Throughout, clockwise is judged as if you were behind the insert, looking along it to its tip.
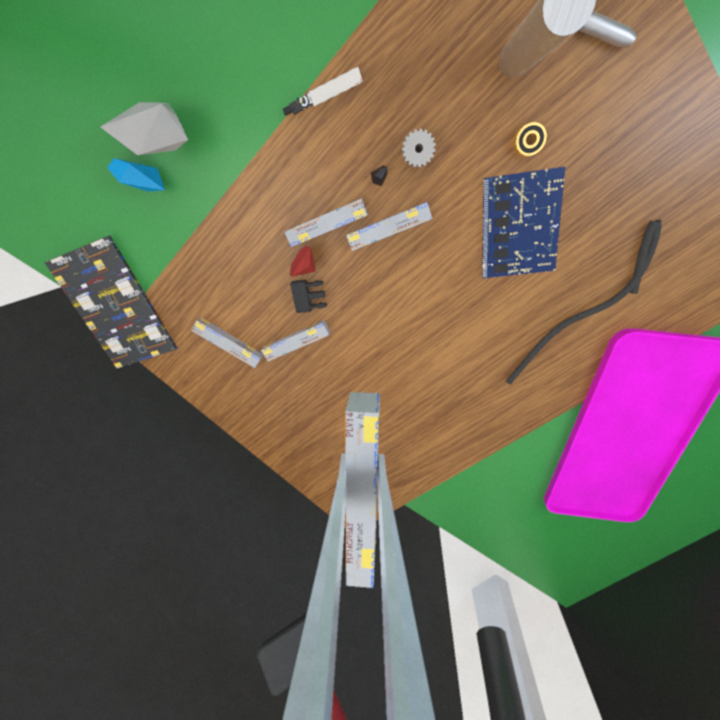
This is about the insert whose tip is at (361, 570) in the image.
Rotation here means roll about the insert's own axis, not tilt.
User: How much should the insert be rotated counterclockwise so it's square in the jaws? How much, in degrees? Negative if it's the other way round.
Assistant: +4

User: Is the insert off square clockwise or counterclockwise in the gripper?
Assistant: clockwise
